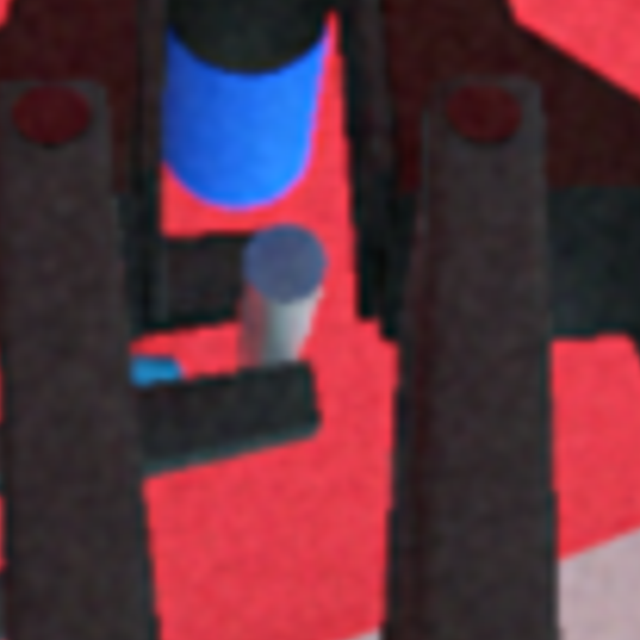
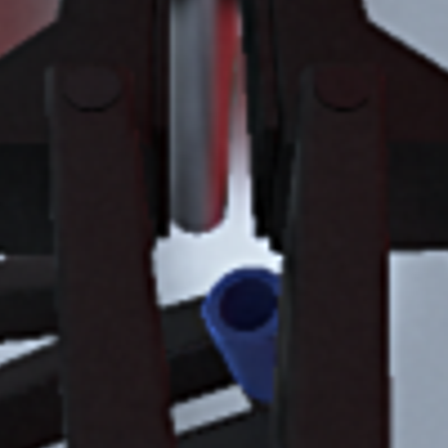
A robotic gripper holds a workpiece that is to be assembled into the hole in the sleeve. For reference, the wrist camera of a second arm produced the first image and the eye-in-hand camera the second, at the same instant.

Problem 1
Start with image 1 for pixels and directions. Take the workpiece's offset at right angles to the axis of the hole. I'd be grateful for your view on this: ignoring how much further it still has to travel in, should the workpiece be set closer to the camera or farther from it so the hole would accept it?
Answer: farther
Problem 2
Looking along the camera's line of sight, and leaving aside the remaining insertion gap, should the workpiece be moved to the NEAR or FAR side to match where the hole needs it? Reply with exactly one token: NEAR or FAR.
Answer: FAR
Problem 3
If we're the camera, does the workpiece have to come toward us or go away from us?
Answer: away from us
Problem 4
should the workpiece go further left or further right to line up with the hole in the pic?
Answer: further left
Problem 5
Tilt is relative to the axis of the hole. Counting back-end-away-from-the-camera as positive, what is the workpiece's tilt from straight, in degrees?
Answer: 14.7 degrees
